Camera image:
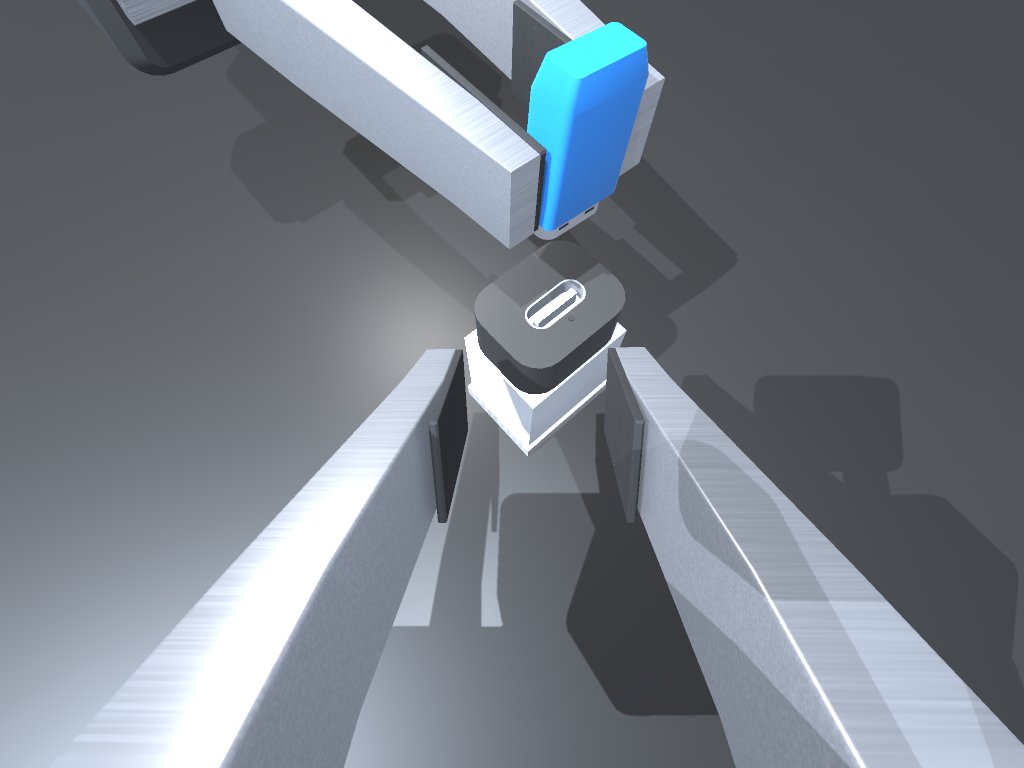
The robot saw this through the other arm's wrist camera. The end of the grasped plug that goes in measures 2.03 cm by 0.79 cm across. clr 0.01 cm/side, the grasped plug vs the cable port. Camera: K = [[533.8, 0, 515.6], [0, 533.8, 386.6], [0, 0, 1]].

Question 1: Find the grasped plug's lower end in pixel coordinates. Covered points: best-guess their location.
(564, 217)
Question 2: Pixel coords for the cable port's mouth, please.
(555, 303)
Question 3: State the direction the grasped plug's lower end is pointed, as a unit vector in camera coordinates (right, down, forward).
[-0.06, 0.45, 0.89]
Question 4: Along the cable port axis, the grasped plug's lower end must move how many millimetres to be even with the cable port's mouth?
31.0 mm
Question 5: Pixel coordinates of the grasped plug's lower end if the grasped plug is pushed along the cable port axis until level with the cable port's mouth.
(554, 285)
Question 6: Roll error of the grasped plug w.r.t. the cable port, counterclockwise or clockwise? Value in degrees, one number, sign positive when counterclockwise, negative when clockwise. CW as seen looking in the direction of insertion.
-1.4
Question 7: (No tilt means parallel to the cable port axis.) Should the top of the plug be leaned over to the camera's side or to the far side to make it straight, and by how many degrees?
To the camera's side, 4.0 degrees.
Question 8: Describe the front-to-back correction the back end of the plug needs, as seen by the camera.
Leaning toward the camera
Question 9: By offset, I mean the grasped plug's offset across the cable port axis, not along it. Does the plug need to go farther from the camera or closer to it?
Closer to the camera, by 6.4 mm.
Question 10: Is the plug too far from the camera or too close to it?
Too far from the camera, by 6.4 mm.
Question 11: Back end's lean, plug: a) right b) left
a
